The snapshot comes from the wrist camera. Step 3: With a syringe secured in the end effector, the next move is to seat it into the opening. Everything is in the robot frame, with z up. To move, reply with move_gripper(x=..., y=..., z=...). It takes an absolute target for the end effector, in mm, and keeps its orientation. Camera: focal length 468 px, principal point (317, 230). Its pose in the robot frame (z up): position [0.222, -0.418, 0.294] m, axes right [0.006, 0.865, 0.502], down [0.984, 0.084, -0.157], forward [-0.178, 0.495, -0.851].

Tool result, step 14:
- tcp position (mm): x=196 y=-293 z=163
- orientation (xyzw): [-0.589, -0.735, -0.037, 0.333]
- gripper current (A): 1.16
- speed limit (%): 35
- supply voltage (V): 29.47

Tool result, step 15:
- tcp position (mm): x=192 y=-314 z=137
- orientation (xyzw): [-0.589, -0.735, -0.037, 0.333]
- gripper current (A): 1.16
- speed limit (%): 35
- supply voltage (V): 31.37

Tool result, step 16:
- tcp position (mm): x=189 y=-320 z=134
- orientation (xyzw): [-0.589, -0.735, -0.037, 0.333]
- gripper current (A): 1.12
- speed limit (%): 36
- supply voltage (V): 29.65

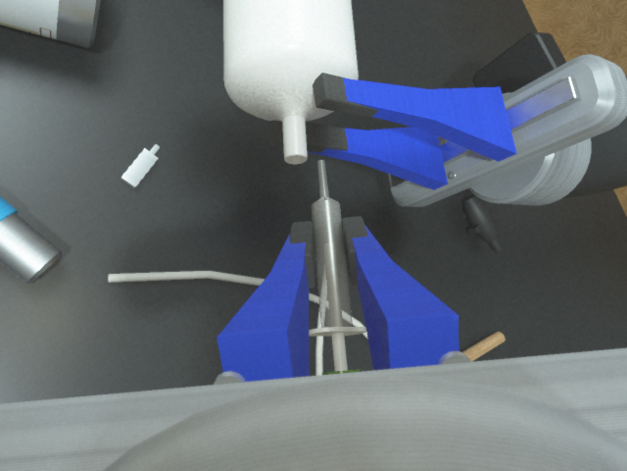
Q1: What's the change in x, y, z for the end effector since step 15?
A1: x=-3 y=-6 z=-3

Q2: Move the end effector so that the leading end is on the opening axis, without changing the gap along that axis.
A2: move_gripper(x=190, y=-329, z=129)
